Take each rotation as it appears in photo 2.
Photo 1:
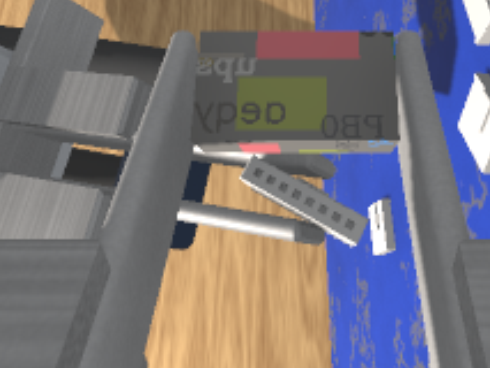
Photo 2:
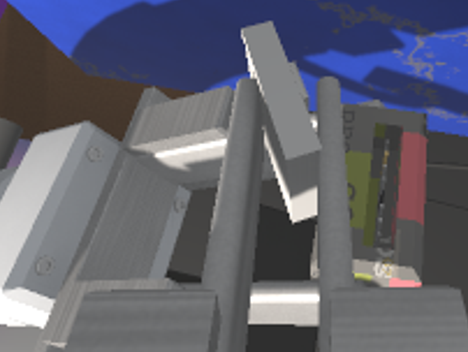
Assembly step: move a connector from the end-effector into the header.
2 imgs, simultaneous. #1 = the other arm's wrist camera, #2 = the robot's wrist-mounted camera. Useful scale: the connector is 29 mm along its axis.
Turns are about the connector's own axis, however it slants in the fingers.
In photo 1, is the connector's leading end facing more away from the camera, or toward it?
Toward
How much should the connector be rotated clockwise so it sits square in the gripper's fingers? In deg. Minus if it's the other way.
19
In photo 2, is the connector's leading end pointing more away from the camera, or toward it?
Away
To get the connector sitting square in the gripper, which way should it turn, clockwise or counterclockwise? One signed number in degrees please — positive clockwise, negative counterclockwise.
19
